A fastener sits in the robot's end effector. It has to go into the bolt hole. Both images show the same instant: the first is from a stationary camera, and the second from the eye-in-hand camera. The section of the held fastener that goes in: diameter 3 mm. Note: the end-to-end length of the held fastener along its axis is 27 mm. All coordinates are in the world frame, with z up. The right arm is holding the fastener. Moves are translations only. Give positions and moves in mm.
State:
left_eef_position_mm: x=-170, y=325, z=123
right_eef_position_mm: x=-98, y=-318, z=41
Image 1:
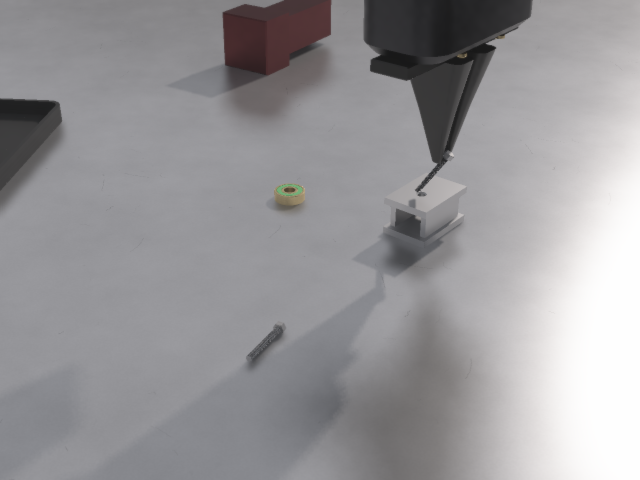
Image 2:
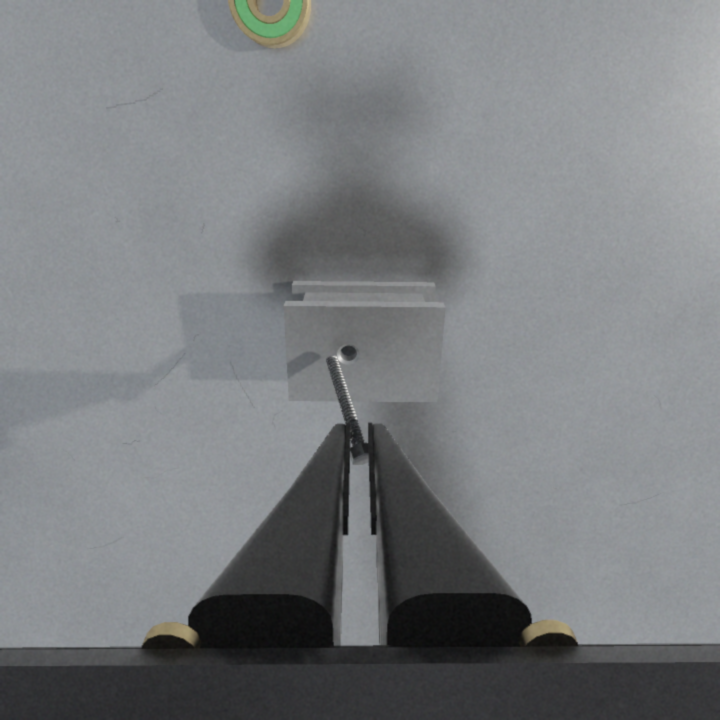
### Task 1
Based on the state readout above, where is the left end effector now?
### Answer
x=-170, y=325, z=123
